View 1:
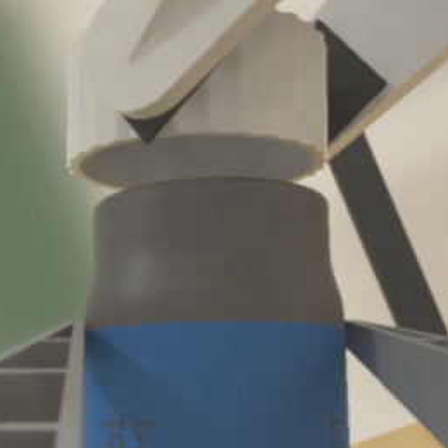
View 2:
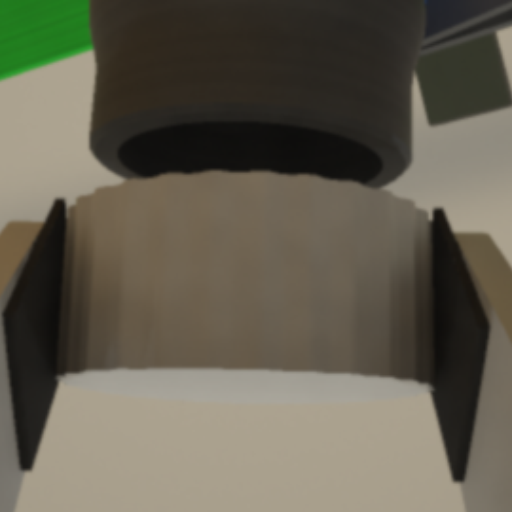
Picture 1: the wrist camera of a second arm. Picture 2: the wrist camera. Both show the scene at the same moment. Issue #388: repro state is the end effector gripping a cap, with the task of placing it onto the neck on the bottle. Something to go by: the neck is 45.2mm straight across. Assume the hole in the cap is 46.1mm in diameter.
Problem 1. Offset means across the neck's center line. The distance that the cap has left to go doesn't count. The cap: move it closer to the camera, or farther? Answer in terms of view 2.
Closer

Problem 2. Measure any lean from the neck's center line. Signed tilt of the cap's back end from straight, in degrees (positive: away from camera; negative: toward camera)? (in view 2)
-2°

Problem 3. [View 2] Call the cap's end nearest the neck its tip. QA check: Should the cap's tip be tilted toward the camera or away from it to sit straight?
The tip should be tilted 2° toward the camera.
